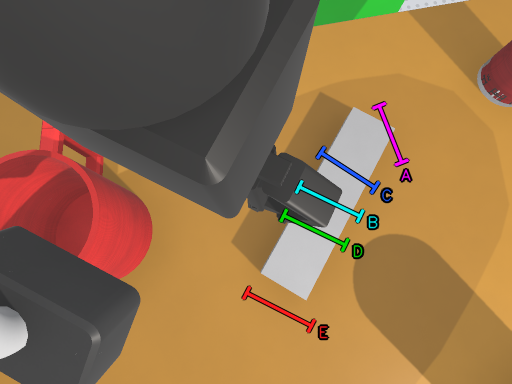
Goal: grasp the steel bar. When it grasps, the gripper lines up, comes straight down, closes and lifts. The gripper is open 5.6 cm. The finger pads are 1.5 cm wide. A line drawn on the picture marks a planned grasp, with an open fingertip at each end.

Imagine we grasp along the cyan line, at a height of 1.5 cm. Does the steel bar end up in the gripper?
Yes.

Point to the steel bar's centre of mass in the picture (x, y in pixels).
(328, 199)
